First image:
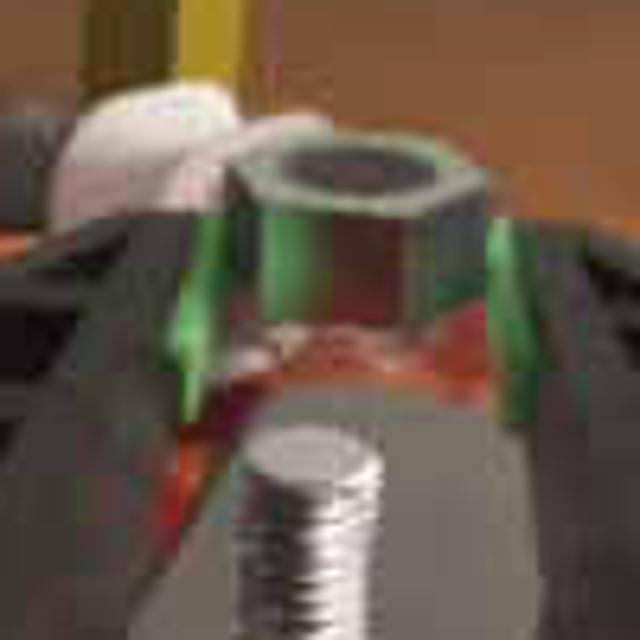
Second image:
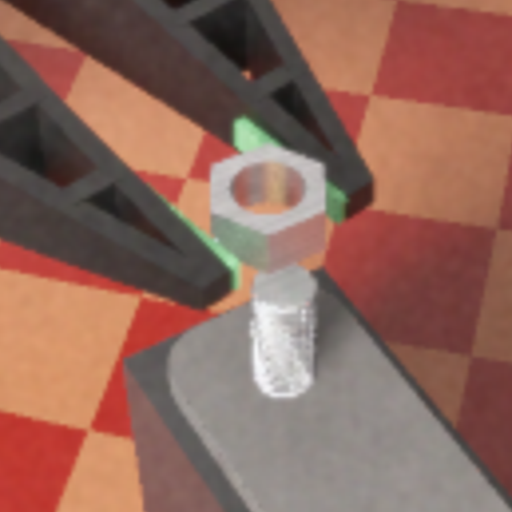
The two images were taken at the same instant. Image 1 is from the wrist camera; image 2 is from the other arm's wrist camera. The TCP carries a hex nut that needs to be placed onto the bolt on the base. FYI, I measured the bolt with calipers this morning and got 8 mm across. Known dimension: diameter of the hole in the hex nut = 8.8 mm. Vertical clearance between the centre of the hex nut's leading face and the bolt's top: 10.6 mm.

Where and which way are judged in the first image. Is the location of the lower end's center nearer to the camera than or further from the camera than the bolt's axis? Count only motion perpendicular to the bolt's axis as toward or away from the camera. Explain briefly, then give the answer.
The first image: lower end at (353, 287), bolt at (312, 454)
The second image: lower end at (268, 229), bolt at (283, 285)
Let g be the gap along the axis, d the offset away from the first image's camera, and s the offset to the right in the first image
s ≈ 1.4 mm
In the first image it looks 9.1 mm out along the axis: 0.9 g + 0.43 d = 9.1
In the second image it looks 6.5 mm out along the axis: 0.63 g - 0.6 d - 0.5 s = 6.5
Solving: g = 10.6 mm, d = -0.9 mm
So: nearer

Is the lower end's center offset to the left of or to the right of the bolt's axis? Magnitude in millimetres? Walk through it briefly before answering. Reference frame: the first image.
Lower end at (353, 287), bolt at (312, 454)
Gap along the axis ≈ 10.6 mm
Pushed straight on, it lands at (336, 463)
Its miss has a component of 25.0 px to the right
Scale that way ≈ 17.68 px/mm
Offset = 25.0 / 17.68 = 1.4 mm
So: right, 1.4 mm

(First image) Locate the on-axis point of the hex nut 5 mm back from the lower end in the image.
(356, 201)

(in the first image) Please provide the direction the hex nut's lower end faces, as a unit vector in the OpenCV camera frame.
[-0.04, 0.96, 0.26]

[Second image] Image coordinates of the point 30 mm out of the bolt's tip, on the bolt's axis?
(280, 109)

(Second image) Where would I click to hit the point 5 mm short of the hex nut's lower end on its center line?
(267, 199)

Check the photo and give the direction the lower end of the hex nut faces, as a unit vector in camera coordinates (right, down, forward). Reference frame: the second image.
[0.05, 0.82, 0.57]

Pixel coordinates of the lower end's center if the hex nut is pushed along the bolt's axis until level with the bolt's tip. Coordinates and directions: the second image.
(269, 287)
